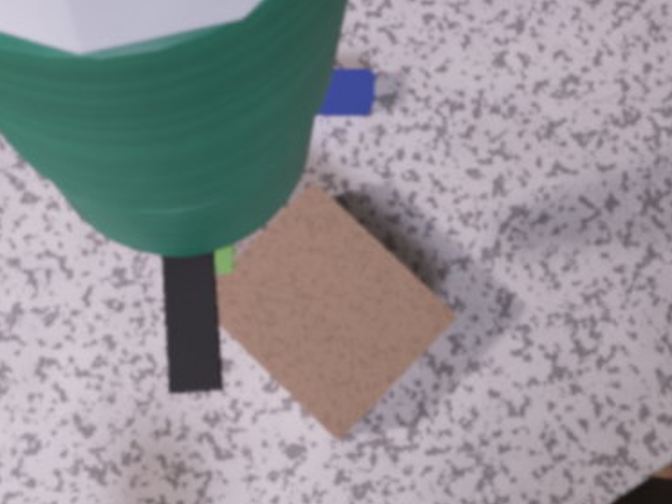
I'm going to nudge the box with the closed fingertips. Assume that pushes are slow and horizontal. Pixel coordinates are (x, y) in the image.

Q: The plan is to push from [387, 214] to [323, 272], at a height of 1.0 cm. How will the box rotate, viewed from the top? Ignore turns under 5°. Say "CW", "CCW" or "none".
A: CCW
